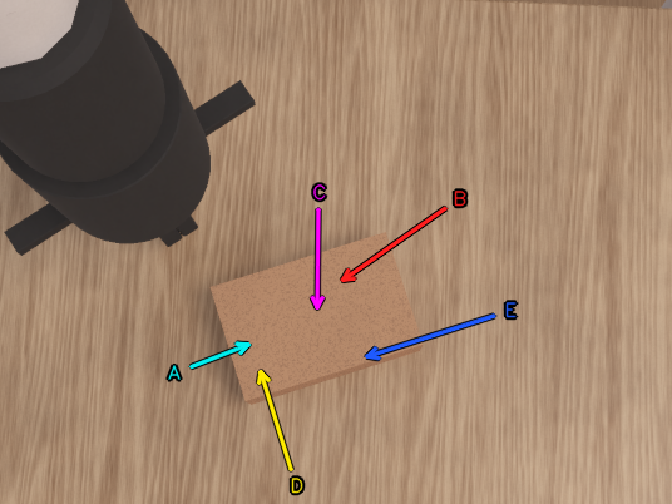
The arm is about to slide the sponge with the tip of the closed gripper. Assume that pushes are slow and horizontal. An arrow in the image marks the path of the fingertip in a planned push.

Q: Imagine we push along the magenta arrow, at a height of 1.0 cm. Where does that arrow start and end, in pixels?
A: From (318, 209) to (317, 307)

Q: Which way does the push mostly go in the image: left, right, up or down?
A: down

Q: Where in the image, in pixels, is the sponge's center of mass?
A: (317, 319)

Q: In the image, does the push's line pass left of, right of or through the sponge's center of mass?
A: Through it

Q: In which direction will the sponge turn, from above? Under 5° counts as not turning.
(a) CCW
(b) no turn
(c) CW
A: b
